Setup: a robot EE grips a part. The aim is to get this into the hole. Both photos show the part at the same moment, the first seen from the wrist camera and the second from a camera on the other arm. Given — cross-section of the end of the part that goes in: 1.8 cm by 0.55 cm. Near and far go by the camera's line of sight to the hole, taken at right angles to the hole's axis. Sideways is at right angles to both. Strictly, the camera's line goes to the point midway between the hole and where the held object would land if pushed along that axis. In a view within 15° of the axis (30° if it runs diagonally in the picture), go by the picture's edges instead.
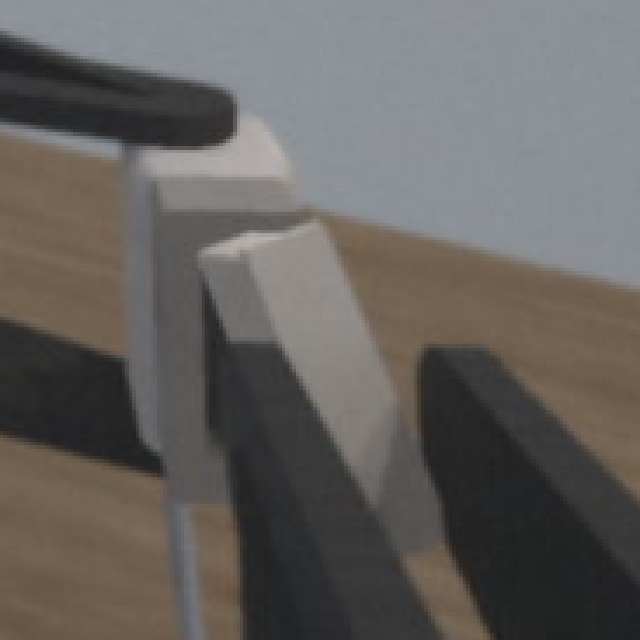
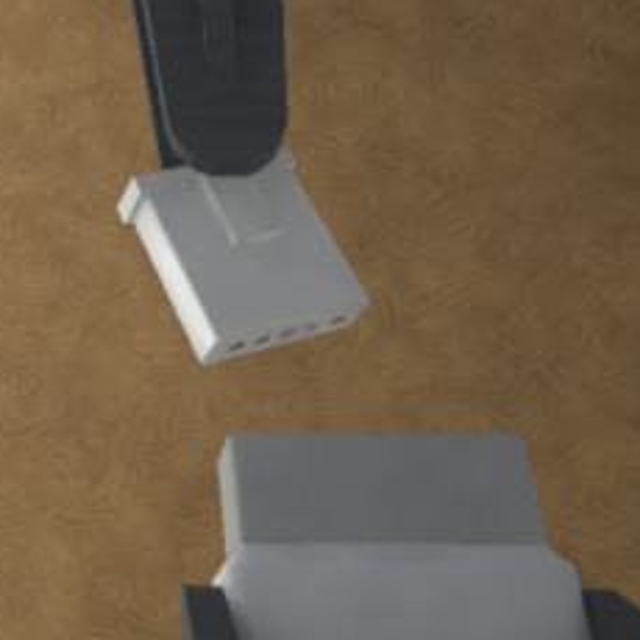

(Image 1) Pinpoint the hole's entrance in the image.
(238, 357)
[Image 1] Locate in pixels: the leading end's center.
(271, 359)
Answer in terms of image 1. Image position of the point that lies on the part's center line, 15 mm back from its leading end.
(327, 381)
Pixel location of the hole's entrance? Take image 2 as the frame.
(360, 449)
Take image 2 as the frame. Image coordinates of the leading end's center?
(287, 333)
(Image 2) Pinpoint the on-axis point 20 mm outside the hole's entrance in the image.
(327, 243)
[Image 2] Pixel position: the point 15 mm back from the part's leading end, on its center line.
(219, 207)
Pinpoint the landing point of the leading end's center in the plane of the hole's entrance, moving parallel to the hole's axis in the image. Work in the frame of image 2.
(303, 451)
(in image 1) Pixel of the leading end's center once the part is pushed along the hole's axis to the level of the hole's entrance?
(244, 297)
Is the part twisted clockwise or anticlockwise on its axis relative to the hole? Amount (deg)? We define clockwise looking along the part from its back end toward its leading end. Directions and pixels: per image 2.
anticlockwise, 18°
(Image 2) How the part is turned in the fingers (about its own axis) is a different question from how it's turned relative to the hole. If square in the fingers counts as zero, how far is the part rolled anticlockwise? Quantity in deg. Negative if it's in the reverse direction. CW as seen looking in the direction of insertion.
19
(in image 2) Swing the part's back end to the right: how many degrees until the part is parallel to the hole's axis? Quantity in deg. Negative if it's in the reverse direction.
21
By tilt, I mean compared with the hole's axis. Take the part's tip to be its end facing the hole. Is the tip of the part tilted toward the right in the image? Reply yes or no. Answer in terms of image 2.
yes
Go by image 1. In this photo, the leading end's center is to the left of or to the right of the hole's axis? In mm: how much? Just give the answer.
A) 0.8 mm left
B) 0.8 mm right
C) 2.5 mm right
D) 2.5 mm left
C
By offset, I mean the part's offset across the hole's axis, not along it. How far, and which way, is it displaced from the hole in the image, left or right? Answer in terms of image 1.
2.5 mm right
